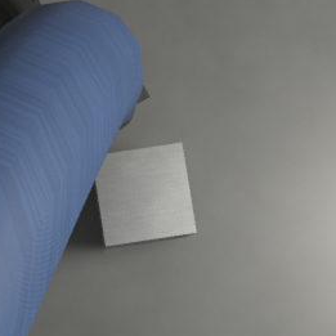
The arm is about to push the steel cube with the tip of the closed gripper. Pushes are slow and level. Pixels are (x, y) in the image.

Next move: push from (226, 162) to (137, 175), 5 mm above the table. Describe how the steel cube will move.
It slides, and turns counterclockwise by about 40° (seen from above).
